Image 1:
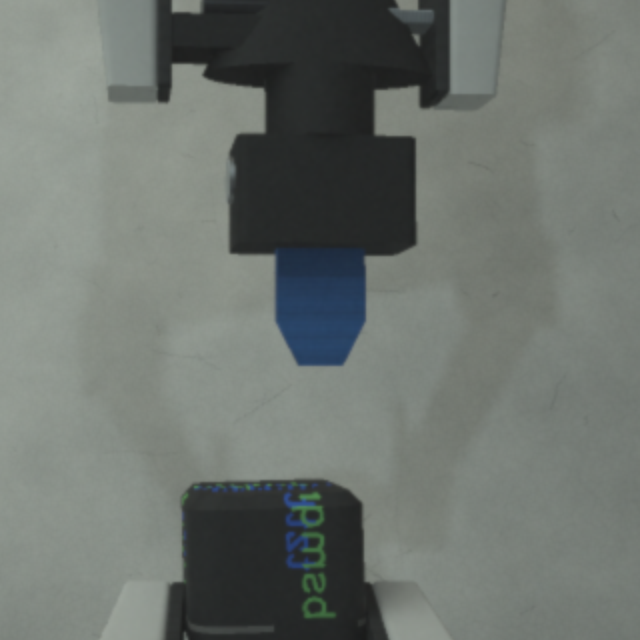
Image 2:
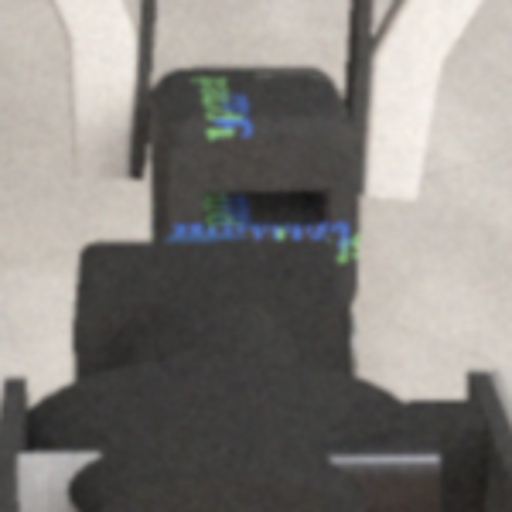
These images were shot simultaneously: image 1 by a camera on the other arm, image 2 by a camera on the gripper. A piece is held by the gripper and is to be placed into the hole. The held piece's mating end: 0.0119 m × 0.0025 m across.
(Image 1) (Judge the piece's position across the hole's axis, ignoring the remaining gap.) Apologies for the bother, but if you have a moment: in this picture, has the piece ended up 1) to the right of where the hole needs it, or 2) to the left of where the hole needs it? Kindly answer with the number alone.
1
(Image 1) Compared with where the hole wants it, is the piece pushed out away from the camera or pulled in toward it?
Pulled in
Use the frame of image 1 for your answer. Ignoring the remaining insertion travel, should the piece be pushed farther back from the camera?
Yes.
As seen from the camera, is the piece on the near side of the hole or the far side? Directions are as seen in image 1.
near
